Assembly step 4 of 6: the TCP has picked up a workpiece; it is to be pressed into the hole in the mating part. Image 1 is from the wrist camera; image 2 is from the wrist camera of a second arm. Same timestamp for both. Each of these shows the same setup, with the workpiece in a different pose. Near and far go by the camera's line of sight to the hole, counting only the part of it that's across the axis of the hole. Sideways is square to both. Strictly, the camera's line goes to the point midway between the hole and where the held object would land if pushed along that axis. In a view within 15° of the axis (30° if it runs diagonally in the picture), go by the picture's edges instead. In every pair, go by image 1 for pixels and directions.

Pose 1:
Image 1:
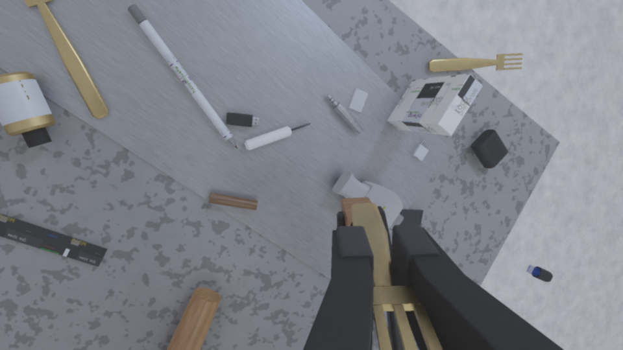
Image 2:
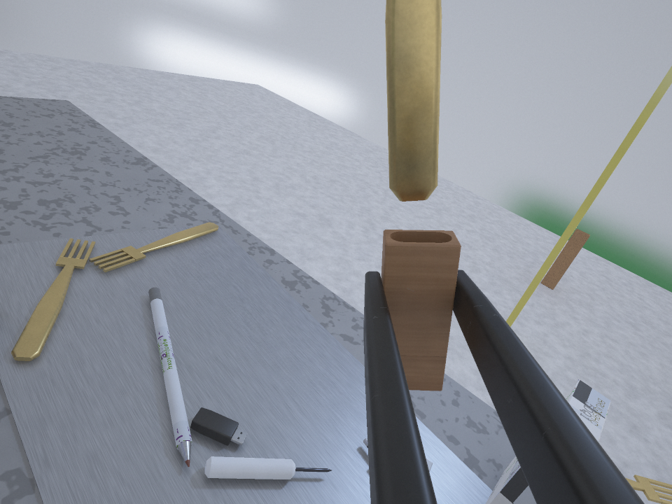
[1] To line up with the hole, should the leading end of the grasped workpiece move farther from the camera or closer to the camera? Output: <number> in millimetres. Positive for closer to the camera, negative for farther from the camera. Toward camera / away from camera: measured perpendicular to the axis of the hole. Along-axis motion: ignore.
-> -13.1

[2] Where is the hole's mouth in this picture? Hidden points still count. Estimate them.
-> [364, 226]

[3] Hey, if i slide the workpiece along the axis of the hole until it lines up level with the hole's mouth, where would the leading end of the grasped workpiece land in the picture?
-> [362, 203]

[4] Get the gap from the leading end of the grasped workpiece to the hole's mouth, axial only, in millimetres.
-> 6.3 mm

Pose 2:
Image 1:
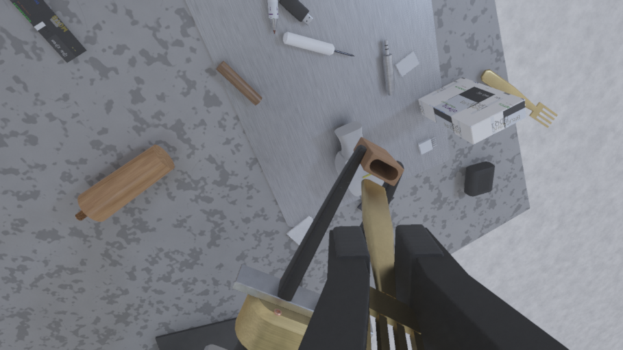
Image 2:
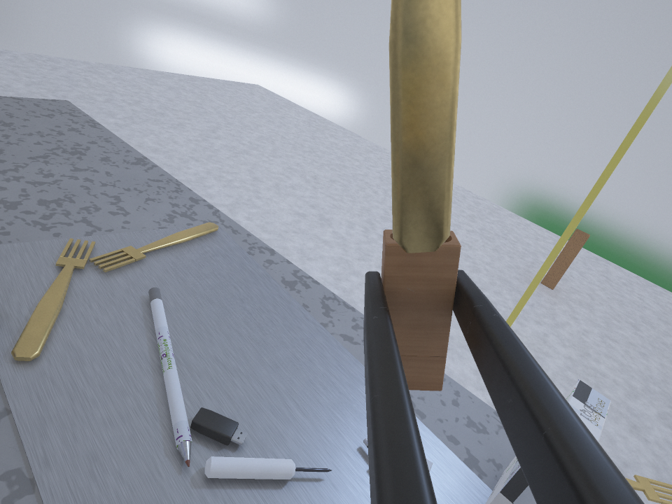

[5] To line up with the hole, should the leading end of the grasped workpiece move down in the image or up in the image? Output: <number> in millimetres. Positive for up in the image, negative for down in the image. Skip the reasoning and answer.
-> 7.9

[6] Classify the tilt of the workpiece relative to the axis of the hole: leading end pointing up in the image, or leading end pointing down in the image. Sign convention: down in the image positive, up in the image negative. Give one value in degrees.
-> -3.3

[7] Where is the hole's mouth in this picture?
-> [383, 170]

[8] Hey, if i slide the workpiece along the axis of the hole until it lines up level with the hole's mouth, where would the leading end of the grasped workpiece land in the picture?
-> [372, 183]

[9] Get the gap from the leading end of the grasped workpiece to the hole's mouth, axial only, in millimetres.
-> 0.6 mm

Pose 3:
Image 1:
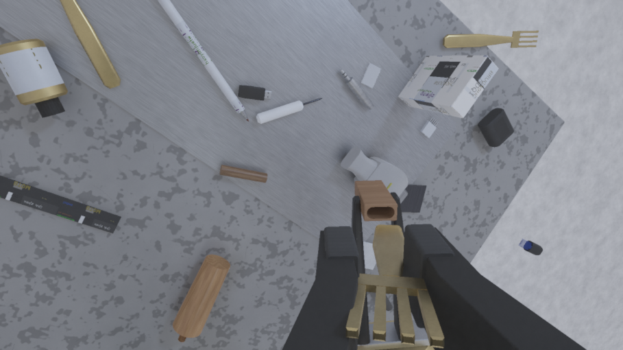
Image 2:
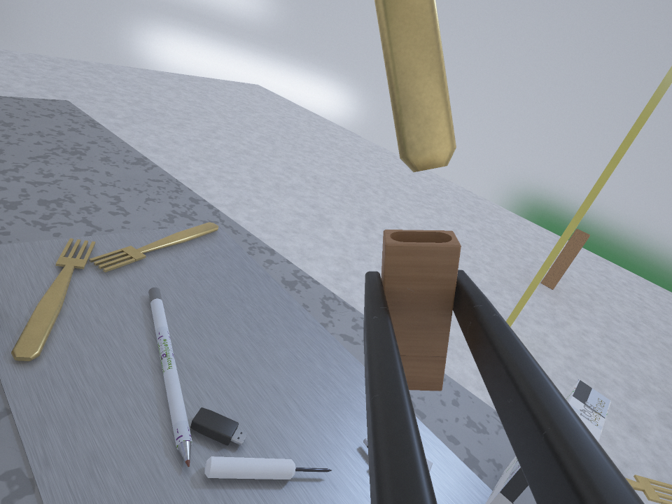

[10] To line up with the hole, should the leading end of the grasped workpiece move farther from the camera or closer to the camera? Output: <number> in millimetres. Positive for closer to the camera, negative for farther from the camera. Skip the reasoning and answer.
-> 1.7

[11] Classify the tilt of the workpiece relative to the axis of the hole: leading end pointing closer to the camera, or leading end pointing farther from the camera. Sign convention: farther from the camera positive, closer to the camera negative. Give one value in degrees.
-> 18.7

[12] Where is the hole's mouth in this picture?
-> [380, 212]

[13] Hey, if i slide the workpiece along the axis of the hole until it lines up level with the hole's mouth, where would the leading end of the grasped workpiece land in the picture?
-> [381, 215]

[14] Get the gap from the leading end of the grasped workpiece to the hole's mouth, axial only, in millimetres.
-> 19.1 mm

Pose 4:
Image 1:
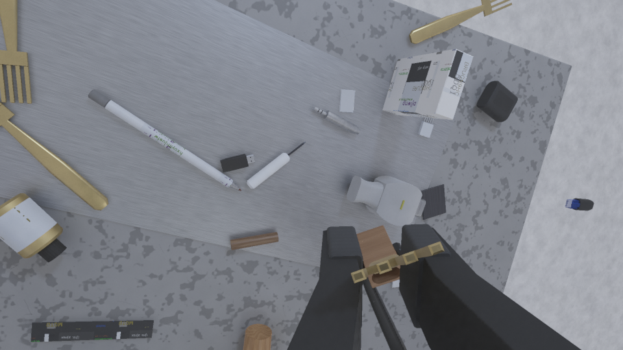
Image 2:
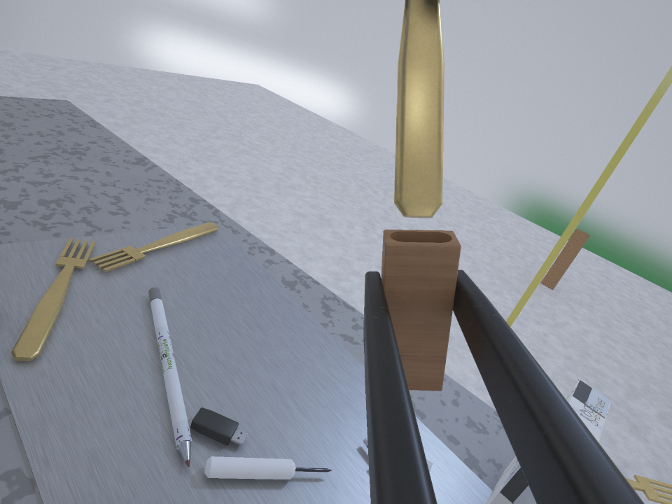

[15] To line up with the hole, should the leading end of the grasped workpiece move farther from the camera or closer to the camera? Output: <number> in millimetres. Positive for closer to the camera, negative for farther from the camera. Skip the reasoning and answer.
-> -9.0

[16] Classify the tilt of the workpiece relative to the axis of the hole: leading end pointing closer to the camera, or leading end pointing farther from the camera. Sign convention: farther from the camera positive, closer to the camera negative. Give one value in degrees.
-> 31.9

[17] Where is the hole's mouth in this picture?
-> [386, 275]

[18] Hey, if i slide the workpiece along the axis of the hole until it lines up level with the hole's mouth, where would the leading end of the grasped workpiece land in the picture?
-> [381, 261]

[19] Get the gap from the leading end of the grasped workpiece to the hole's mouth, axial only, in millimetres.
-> 2.6 mm

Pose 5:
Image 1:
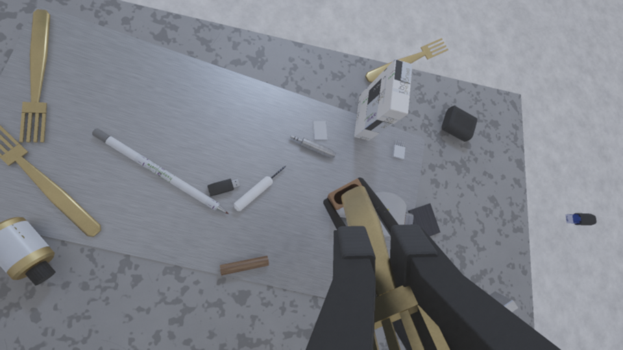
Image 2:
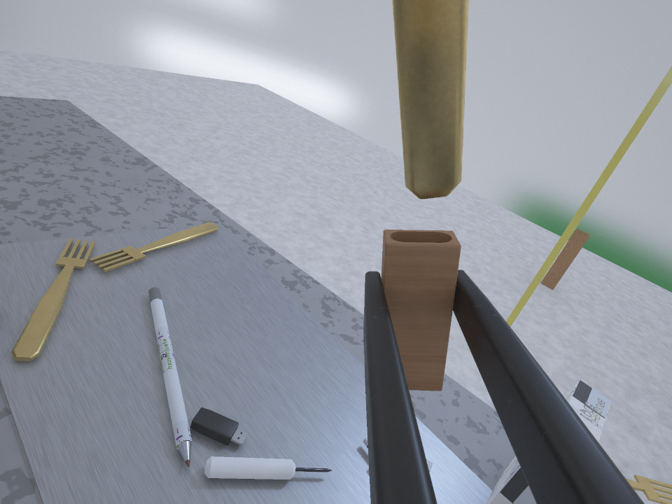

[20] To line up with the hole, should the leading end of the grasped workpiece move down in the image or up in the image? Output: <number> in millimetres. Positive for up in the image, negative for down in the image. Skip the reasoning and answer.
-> -0.9

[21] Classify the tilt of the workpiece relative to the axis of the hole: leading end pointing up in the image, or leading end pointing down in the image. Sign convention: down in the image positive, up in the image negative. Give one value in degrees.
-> -21.7

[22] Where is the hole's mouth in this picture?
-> [347, 194]

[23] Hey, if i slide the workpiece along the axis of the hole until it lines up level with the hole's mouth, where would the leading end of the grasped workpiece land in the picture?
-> [350, 192]

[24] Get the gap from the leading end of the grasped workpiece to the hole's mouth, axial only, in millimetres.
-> 12.1 mm

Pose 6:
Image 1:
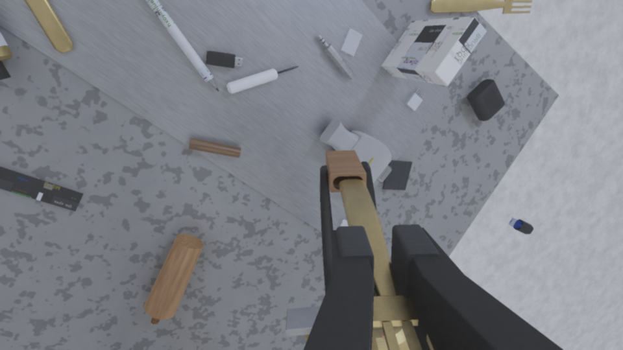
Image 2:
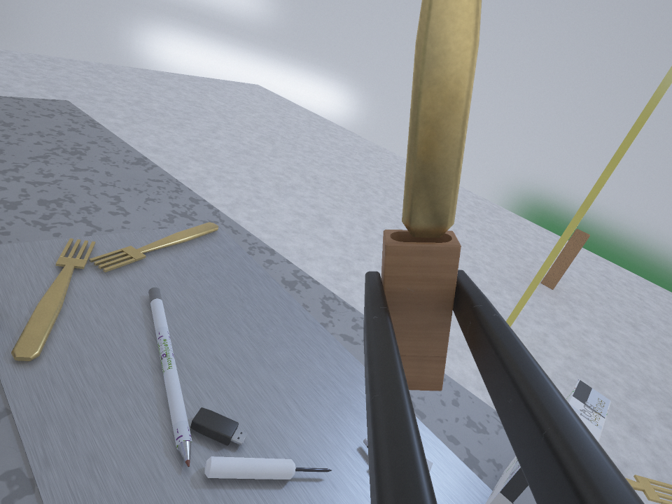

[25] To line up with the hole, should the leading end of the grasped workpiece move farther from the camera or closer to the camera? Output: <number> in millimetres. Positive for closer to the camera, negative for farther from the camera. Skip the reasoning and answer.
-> -0.2

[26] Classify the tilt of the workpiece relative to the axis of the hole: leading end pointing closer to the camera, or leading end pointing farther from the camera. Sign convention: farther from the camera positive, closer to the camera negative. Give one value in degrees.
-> -2.2

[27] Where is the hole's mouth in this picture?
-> [348, 182]

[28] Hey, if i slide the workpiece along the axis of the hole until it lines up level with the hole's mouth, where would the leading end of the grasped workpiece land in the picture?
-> [351, 181]

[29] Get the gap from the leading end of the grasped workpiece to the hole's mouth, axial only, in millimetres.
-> 0.2 mm
